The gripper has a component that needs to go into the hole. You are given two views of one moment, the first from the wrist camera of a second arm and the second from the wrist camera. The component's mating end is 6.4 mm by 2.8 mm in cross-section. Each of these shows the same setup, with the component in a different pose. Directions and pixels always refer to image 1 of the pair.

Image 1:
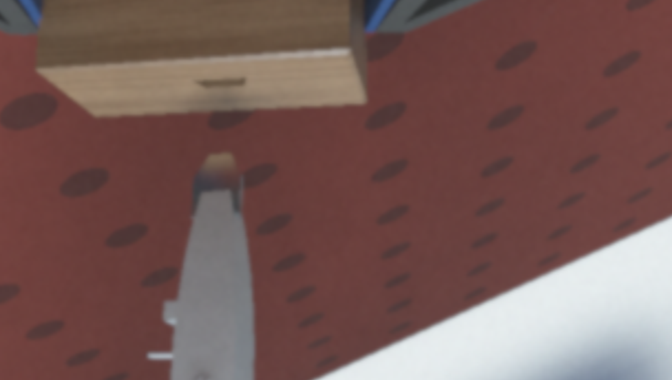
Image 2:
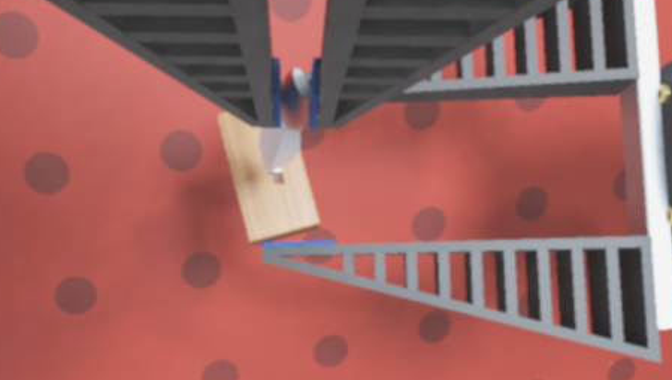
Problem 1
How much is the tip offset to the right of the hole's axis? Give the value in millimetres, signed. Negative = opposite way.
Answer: 0

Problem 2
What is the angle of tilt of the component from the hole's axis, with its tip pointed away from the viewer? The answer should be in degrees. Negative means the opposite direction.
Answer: 7

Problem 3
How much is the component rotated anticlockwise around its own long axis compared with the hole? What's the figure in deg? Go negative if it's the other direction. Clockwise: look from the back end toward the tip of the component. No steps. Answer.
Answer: 8

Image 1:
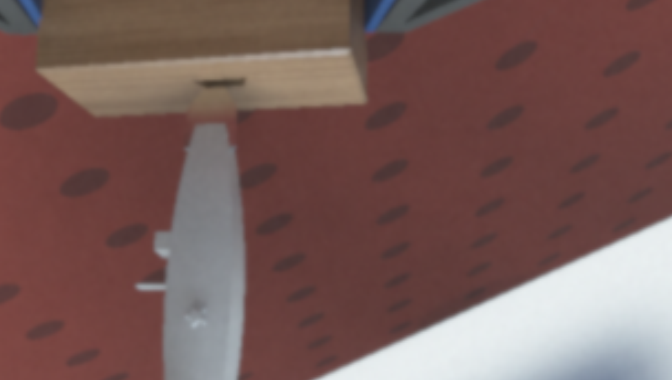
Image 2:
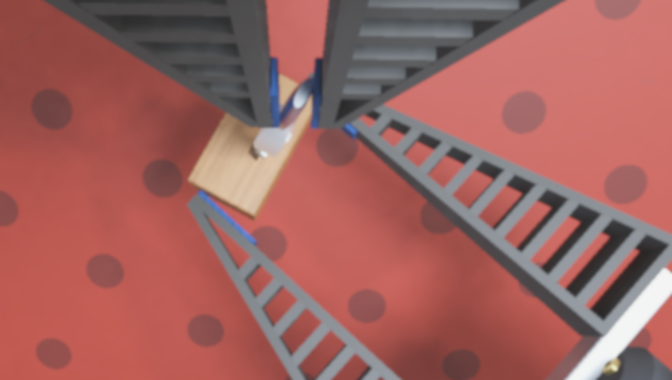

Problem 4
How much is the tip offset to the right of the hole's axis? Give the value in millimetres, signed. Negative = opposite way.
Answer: -1

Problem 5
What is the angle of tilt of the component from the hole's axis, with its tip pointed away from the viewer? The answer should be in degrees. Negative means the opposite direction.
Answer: 7

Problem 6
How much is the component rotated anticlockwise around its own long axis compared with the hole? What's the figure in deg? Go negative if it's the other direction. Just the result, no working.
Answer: 1
